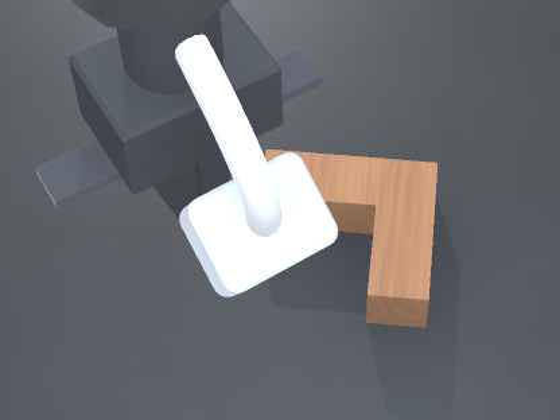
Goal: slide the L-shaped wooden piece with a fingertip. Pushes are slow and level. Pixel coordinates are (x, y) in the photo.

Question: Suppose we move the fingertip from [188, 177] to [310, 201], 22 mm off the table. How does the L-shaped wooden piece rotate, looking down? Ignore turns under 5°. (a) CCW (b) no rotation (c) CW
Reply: b

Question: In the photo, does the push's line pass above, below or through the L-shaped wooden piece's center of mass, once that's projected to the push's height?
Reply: Through it

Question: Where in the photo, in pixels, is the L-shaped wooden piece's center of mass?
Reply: [367, 220]

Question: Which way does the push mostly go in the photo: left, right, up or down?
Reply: right
